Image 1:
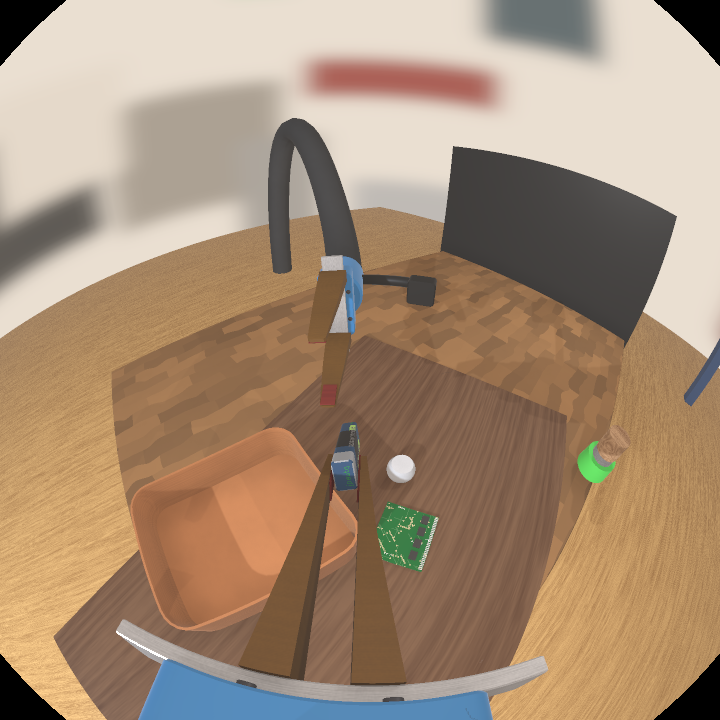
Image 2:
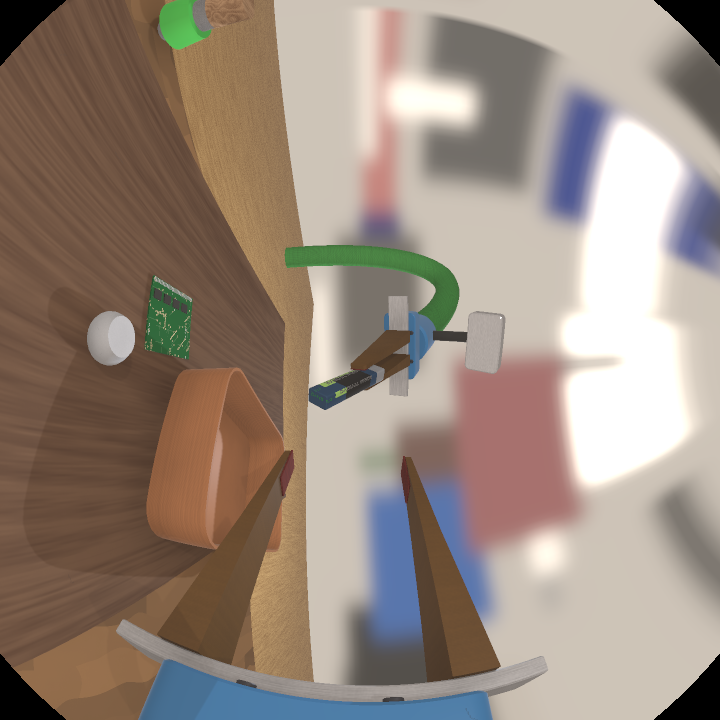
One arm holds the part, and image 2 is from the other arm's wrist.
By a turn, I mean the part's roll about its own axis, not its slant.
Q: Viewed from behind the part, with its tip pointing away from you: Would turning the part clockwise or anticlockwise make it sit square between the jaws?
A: Clockwise
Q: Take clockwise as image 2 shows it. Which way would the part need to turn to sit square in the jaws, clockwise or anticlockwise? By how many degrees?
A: 12° anticlockwise
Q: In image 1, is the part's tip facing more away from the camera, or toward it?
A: Away
